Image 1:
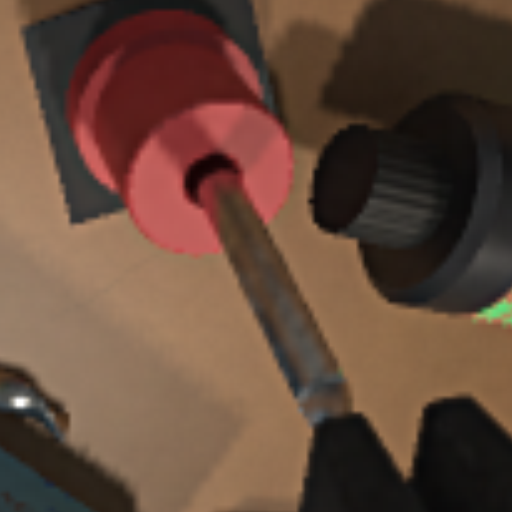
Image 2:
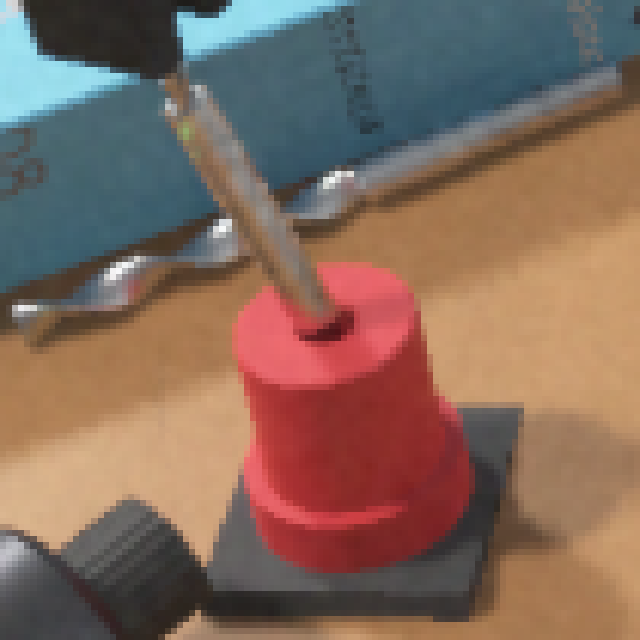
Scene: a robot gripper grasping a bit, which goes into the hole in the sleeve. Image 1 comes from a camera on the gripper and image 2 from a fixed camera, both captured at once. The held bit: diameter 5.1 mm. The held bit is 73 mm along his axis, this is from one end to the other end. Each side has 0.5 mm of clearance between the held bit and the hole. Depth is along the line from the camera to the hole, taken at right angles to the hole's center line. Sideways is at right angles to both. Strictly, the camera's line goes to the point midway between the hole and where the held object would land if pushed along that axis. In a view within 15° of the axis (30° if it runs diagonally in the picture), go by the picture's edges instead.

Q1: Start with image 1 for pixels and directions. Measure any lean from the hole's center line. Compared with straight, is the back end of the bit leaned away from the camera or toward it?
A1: Away from the camera

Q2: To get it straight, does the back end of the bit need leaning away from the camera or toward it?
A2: Toward the camera

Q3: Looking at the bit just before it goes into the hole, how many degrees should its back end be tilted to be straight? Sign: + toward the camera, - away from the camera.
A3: +15°
